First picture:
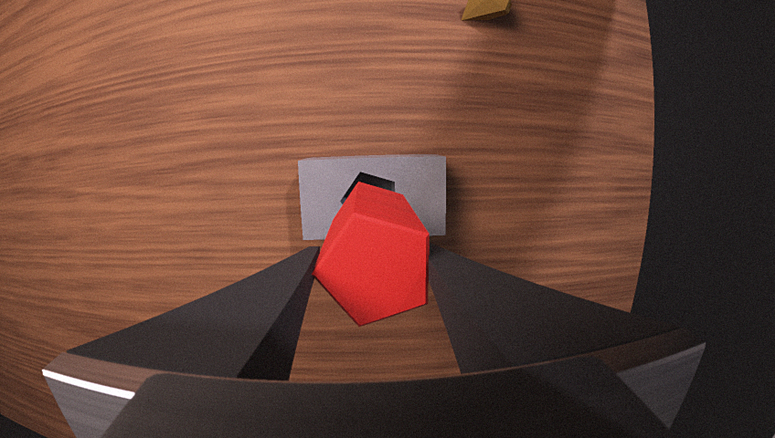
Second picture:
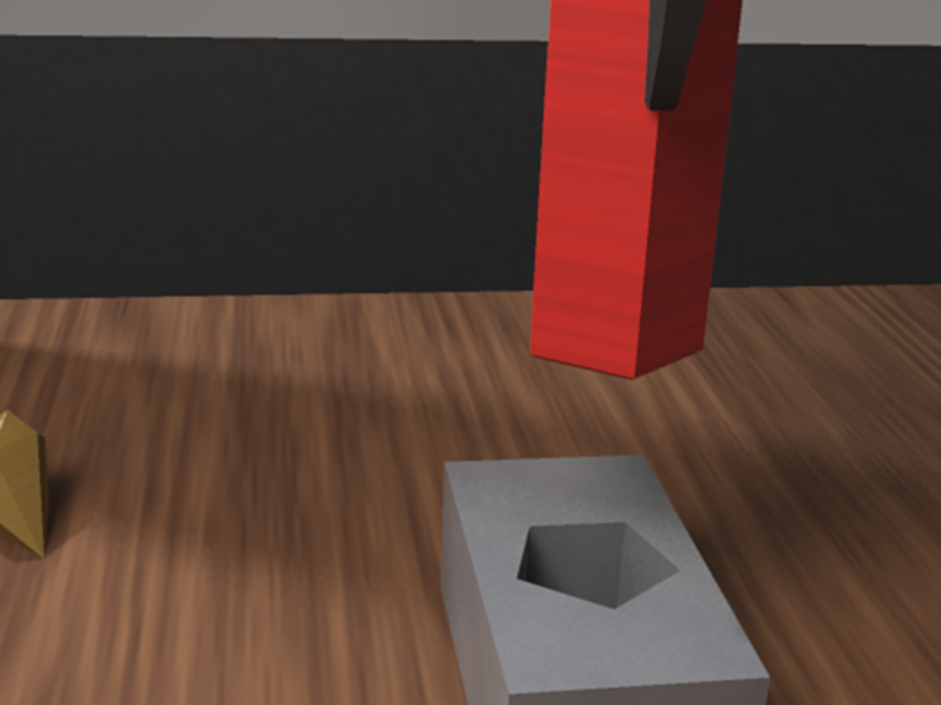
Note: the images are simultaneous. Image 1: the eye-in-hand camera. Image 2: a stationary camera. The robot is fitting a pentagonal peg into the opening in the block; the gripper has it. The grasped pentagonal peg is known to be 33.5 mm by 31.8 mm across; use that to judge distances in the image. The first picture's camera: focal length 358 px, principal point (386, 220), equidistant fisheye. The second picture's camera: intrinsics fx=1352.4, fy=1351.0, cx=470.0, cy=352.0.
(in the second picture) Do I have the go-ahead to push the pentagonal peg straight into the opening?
Yes. It's lined up and straight, so slide it straight in.
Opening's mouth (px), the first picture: (370, 200)
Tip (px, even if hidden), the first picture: (371, 217)
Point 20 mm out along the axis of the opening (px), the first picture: (371, 206)
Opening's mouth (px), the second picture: (593, 560)
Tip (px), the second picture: (610, 344)
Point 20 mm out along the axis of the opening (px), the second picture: (600, 474)
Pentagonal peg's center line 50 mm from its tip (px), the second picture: (631, 85)
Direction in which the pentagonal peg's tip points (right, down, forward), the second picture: [-0.04, 0.92, 0.39]
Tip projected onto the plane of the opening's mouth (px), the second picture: (591, 560)
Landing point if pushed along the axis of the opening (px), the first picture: (370, 199)
